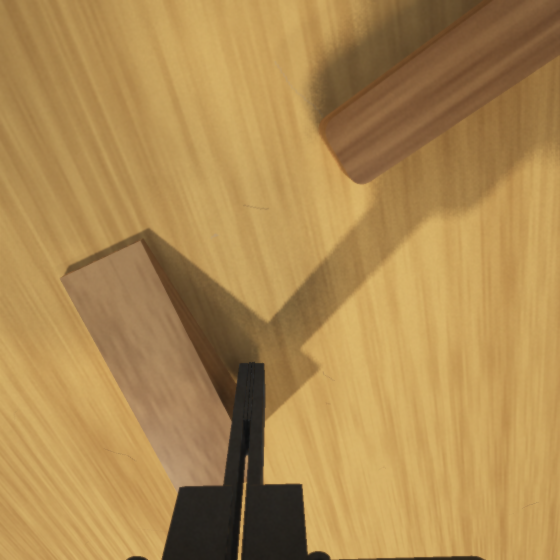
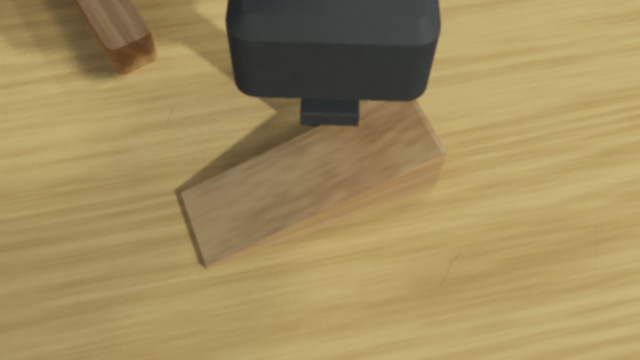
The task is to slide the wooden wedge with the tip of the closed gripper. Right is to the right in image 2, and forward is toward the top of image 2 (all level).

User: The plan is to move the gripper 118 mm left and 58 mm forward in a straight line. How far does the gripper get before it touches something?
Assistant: About 77 mm
